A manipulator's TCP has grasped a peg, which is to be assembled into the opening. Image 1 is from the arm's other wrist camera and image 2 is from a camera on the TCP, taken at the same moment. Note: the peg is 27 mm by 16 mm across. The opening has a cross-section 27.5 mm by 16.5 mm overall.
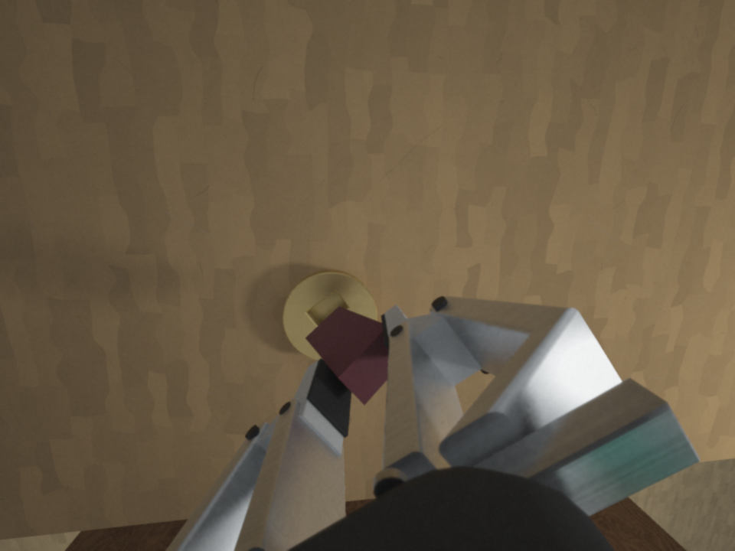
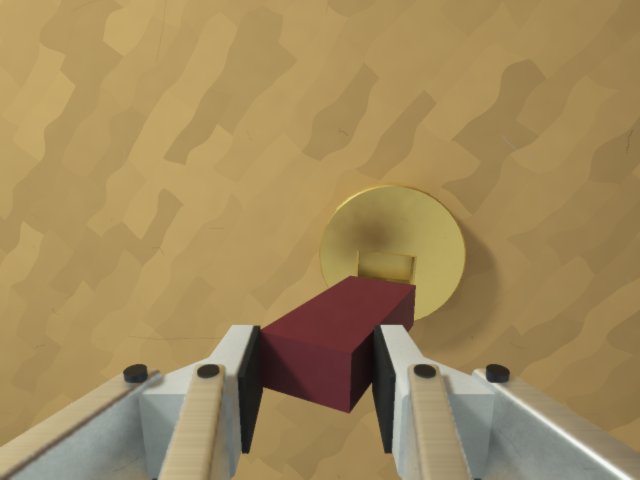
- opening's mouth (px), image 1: (327, 310)
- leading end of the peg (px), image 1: (330, 331)
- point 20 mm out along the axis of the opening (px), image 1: (327, 319)
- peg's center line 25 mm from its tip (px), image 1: (343, 340)
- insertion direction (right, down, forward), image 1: [-0.13, -0.18, 0.98]
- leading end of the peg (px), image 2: (380, 299)
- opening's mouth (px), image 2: (385, 270)
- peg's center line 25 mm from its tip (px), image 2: (358, 320)
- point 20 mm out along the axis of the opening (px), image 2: (385, 284)
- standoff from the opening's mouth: 42.8 mm
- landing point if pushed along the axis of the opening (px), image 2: (380, 268)
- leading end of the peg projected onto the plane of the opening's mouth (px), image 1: (331, 309)
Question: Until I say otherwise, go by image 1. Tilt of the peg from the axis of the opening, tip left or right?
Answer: left
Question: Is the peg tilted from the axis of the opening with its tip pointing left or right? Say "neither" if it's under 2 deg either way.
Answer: left
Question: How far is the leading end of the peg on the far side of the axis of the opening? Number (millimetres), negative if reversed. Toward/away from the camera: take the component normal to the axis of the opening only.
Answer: -0.5
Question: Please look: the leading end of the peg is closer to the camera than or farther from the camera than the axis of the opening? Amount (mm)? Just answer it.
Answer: 0.5 mm closer
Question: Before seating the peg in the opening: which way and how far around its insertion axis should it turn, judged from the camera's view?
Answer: clockwise 3°
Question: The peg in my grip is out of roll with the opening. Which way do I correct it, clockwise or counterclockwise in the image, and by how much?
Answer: Clockwise, by 3°.
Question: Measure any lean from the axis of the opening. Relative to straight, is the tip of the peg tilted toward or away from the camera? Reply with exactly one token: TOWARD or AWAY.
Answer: AWAY
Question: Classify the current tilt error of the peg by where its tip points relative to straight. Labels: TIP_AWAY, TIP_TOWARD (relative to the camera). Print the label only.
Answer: TIP_AWAY
